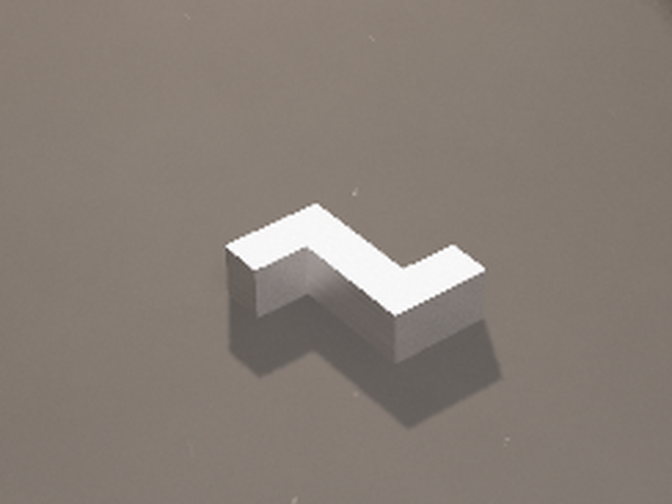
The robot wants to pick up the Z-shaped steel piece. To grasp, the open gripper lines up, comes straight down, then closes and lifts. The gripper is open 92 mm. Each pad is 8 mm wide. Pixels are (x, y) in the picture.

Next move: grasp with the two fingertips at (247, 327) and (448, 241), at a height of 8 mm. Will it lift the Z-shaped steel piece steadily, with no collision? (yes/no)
yes
